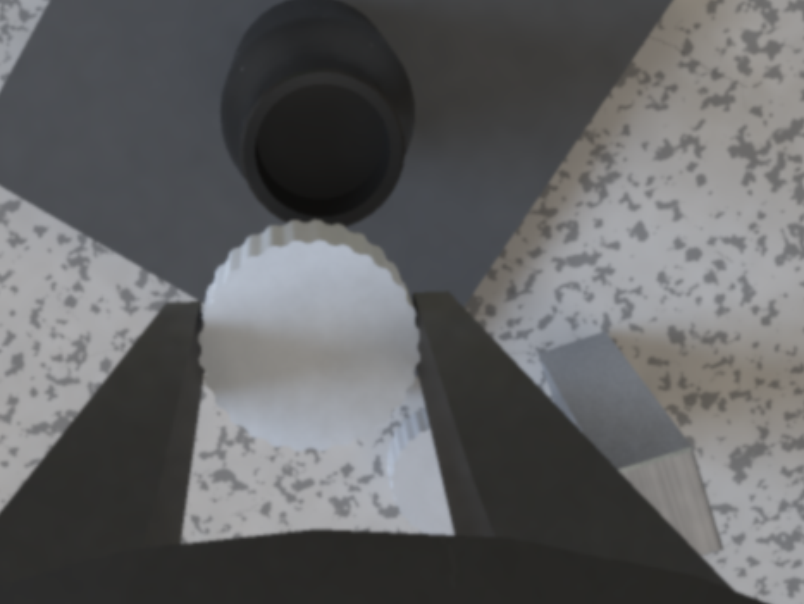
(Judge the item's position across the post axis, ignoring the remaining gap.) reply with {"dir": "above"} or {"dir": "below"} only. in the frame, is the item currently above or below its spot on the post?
{"dir": "below"}

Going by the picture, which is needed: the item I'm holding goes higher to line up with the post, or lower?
higher

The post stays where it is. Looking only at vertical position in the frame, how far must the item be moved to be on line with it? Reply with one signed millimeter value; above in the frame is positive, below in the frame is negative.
+22.5 mm

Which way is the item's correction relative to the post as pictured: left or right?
Right

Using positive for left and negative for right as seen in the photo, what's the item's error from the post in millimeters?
+2.2 mm
